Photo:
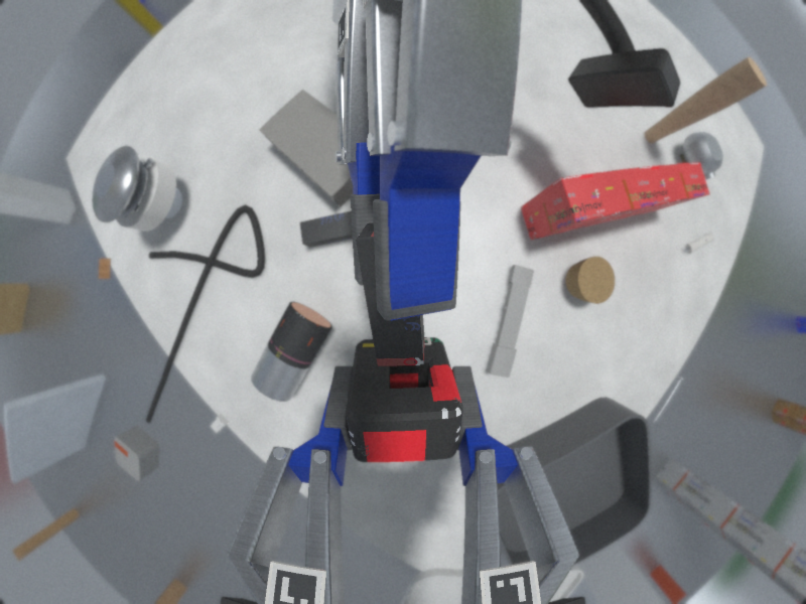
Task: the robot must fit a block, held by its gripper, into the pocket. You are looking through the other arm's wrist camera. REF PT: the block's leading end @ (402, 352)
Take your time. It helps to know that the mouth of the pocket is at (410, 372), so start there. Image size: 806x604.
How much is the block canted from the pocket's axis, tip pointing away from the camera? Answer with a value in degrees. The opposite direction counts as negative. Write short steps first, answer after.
Tip at (402, 352)
10 mm back along its center line: (399, 329)
If it were straight, that would be at (402, 327)
The difference has a component of 1.5 px towards the camera
At about 1.38 px/mm, that's 1.5 / 1.38 = 1.1 mm
Its tail end leans asin(1.1 / 10) = 6° that way, so its tip points away from the camera
Final answer: 6

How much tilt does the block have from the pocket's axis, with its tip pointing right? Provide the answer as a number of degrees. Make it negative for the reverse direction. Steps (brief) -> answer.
Tip at (402, 352)
10 mm back along its center line: (399, 329)
If it were straight, that would be at (402, 327)
The difference has a component of 2.4 px left
At about 2.92 px/mm, that's 2.4 / 2.92 = 0.8 mm
Its tail end leans asin(0.8 / 10) = 5° that way, so its tip points right
Final answer: 5

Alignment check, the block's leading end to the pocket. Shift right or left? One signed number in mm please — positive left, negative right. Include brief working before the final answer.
Tip at (402, 352), pocket at (410, 372)
Gap along the axis ≈ 12.7 mm
Pushed straight in, it lands at (402, 380)
Its miss has a component of 7.6 px left
Scale that way ≈ 2.58 px/mm
Offset = 7.6 / 2.58 = 2.9 mm
Final answer: -2.9

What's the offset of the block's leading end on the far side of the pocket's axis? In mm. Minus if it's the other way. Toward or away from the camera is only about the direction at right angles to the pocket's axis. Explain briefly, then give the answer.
Tip at (402, 352), pocket at (410, 372)
Gap along the axis ≈ 12.7 mm
Pushed straight in, it lands at (402, 380)
Its miss has a component of 7.7 px towards the camera
Scale that way ≈ 1.54 px/mm
Offset = 7.7 / 1.54 = 5.0 mm
Final answer: -5.0

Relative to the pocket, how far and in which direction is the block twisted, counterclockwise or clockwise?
It's twisted 7° clockwise.

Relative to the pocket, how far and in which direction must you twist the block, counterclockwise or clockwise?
Twist it 7° counterclockwise.

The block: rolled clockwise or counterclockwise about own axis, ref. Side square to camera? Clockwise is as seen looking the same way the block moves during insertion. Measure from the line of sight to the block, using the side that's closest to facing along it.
clockwise

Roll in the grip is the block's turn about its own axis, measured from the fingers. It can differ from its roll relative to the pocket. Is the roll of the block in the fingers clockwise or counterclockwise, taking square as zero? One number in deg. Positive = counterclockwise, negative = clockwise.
-26

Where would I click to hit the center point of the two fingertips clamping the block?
(399, 291)

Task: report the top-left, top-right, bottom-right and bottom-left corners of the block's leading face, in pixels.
(384, 340), (423, 339), (422, 365), (379, 366)

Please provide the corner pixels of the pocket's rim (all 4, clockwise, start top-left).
(389, 361), (429, 359), (434, 384), (389, 386)

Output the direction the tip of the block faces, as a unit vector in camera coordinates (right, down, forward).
[0.09, 0.87, 0.49]
